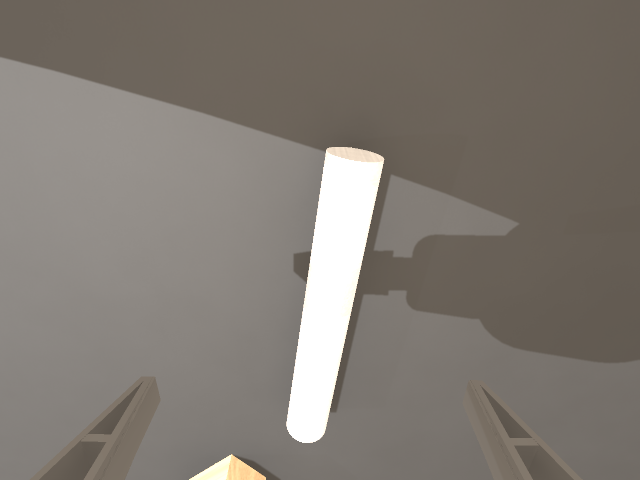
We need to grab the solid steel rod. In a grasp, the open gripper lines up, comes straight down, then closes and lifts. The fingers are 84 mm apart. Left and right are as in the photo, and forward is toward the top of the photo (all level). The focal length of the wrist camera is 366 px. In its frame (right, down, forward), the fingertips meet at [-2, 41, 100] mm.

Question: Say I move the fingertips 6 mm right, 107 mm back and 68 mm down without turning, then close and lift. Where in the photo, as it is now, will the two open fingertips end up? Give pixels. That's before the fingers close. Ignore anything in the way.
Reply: [252, 428] and [400, 429]

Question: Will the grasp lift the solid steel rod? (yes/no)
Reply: no

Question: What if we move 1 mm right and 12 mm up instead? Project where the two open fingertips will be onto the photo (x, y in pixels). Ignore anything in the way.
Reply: [144, 427] and [488, 430]

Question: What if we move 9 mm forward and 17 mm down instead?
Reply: [174, 319] and [450, 323]
